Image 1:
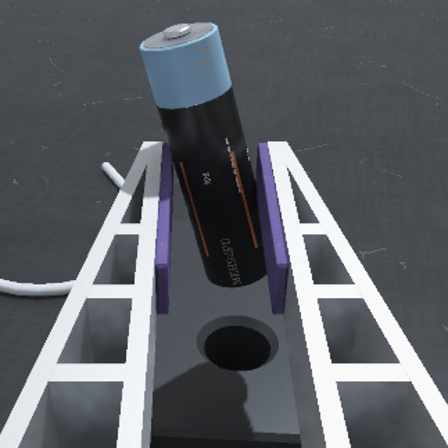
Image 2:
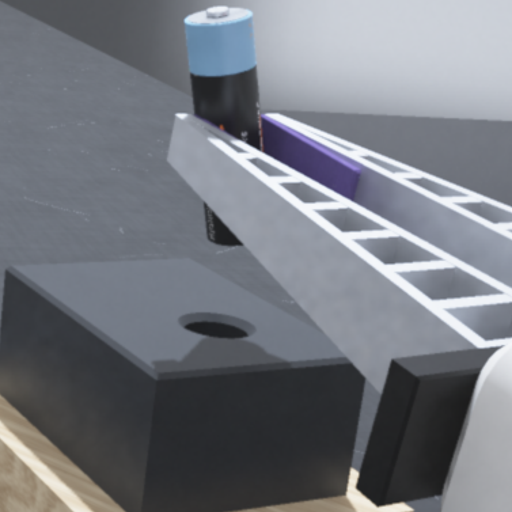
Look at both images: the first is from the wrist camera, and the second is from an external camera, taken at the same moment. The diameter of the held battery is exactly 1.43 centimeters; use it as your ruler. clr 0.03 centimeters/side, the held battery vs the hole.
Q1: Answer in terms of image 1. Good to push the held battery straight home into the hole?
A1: Not yet. Swing the held battery's upper end 14 degrees to the right, pivoting on its tip. Shift the held battery 4 mm further from the camera. Then push it straight in.
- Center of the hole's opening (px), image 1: (237, 341)
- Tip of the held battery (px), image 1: (240, 267)
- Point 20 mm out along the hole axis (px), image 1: (240, 266)
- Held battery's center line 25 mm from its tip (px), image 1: (211, 159)
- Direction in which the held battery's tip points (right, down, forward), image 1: [0.25, 0.89, 0.38]
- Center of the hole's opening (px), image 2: (216, 325)
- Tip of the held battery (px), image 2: (238, 235)
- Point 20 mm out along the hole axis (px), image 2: (227, 242)
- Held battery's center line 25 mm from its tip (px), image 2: (228, 128)
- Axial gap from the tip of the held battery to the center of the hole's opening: 23 mm
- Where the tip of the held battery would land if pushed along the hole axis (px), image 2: (226, 331)
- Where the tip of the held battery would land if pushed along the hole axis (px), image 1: (237, 354)
